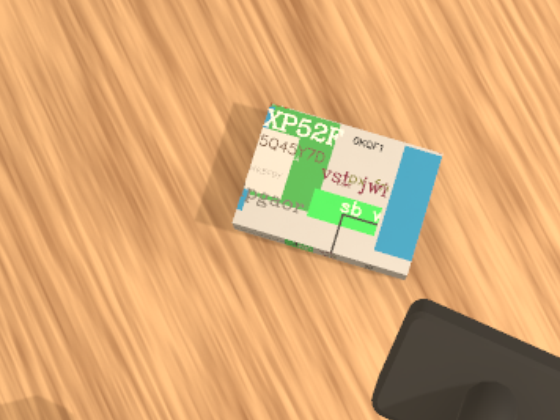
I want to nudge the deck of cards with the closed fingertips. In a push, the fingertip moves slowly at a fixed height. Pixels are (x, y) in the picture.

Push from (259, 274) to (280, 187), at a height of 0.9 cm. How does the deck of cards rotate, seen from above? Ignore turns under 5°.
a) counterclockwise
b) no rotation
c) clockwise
c
